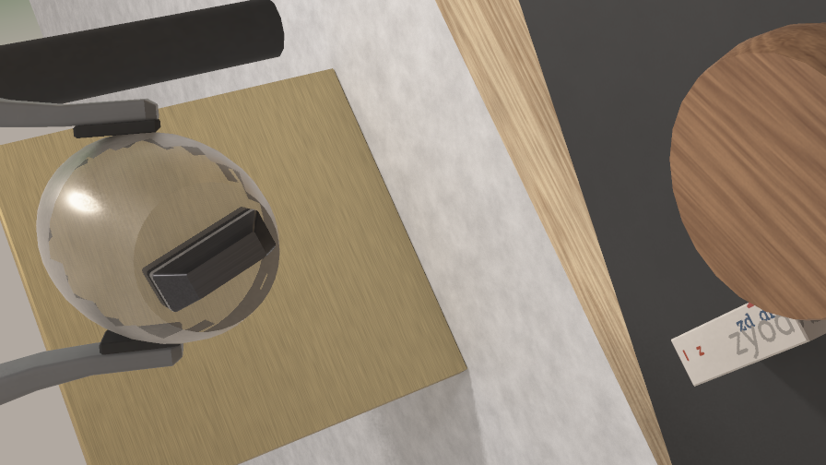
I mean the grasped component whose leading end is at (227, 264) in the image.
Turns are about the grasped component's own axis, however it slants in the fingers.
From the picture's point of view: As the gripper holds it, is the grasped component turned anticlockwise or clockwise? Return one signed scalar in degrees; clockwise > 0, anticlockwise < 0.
-23.8
